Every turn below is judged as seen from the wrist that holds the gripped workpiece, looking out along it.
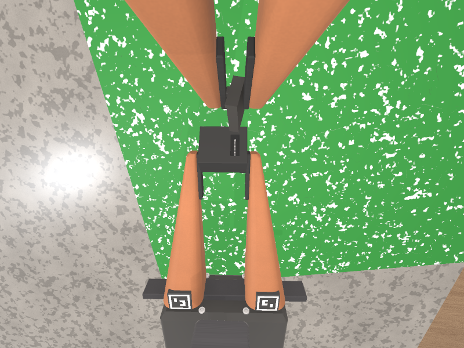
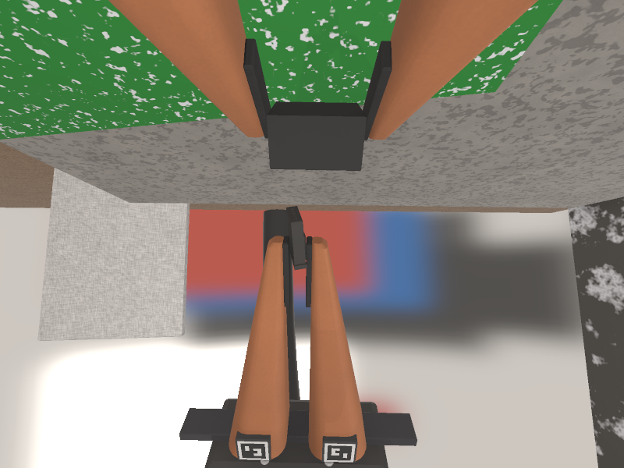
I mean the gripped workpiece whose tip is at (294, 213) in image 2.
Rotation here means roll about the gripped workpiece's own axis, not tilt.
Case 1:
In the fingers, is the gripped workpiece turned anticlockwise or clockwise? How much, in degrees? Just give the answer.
Clockwise, 13°
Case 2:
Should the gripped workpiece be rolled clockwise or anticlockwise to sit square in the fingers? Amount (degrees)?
Anticlockwise, 13°
